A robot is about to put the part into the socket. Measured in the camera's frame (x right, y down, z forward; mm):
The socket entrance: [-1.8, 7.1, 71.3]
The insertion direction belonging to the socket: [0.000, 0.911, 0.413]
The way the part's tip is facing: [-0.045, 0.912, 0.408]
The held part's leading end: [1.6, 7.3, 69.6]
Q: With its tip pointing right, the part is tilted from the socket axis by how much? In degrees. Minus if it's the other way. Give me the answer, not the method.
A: -2.6
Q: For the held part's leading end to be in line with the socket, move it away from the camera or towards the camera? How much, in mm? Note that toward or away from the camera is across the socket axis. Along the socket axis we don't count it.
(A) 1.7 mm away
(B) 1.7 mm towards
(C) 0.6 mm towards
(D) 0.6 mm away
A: A
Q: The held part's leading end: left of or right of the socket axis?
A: Right
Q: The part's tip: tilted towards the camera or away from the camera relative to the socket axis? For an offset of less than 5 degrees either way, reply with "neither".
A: neither
